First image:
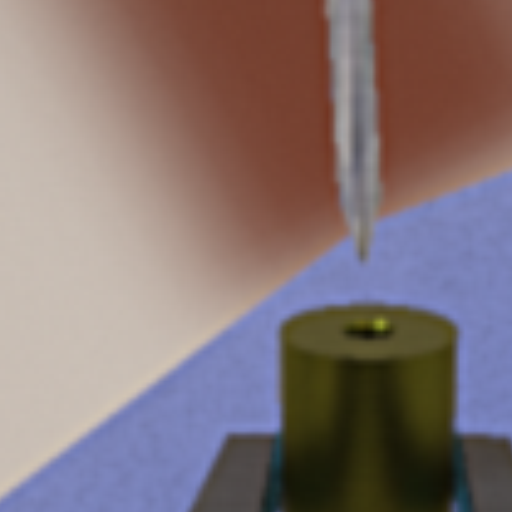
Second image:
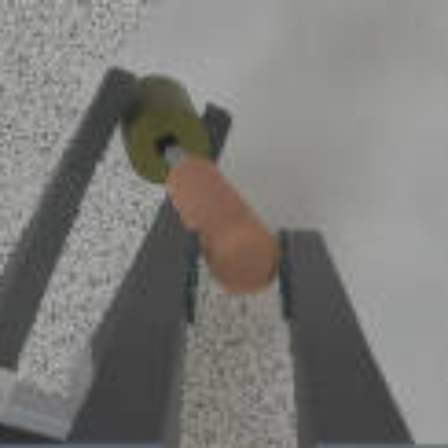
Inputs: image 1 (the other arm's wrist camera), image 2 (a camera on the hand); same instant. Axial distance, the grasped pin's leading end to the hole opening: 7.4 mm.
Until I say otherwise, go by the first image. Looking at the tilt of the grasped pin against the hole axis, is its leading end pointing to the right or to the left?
Right
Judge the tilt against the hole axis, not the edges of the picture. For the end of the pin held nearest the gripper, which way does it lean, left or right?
left
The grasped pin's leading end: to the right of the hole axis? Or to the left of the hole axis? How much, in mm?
1 mm left
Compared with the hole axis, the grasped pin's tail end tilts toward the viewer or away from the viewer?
Away
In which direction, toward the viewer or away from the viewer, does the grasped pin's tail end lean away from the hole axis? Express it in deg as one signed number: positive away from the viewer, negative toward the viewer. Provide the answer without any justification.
+8
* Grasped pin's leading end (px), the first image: x=363, y=262
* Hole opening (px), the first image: x=368, y=329
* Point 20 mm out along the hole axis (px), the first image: x=369, y=153
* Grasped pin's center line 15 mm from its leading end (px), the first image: x=356, y=126
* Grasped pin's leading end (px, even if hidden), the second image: x=171, y=150
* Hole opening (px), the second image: x=167, y=146
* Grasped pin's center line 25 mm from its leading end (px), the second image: x=186, y=171
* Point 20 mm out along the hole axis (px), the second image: x=178, y=175
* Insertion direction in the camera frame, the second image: [-0.17, -0.39, 0.91]
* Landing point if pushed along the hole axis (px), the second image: x=167, y=140
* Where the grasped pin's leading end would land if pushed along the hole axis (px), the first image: x=363, y=325
